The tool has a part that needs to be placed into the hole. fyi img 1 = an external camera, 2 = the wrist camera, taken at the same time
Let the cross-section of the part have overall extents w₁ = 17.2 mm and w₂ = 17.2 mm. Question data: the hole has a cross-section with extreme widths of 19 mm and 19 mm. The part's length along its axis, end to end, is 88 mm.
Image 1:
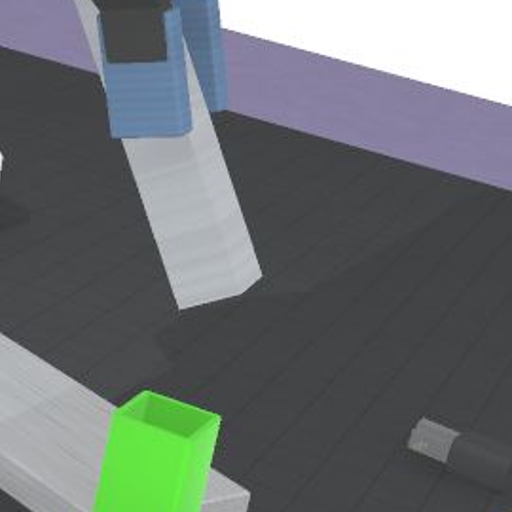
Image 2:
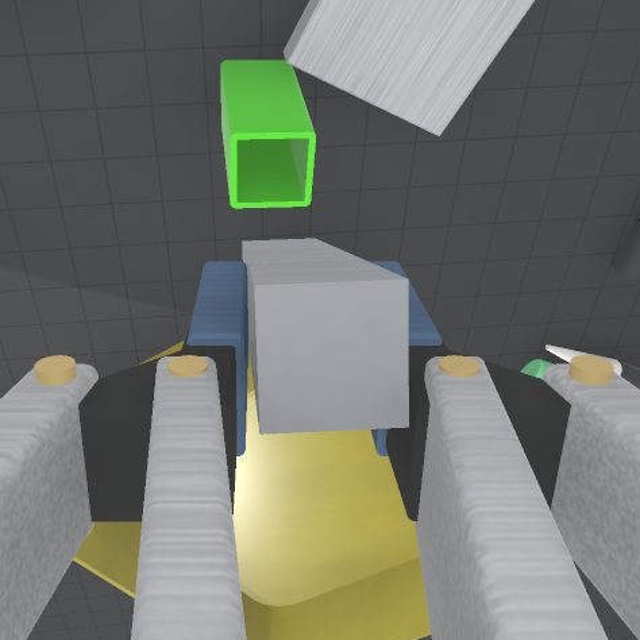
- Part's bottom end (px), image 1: (221, 292)
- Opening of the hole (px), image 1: (167, 415)
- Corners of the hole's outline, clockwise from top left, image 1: (120, 414), (148, 393), (214, 416), (188, 438)
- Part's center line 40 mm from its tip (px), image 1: (170, 141)
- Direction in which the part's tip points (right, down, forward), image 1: [0.32, 0.94, 0.15]
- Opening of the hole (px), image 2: (271, 171)
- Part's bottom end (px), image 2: (279, 276)
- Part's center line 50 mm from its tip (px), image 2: (300, 307)
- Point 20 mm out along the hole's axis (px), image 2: (280, 210)
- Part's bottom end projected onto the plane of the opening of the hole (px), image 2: (264, 195)
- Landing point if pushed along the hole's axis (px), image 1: (191, 426)
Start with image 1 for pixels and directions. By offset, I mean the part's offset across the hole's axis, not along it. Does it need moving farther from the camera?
Yes.
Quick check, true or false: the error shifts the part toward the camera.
True
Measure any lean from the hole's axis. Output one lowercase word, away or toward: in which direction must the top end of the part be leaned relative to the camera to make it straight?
toward
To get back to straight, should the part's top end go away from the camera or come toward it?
Toward
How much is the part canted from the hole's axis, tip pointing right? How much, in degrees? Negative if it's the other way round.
+31
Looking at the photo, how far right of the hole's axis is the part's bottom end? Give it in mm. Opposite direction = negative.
+6.5
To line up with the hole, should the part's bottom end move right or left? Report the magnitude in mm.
Left, 6.5 mm
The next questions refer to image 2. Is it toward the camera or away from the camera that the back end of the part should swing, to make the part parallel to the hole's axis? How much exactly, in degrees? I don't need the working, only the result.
Away, 31°
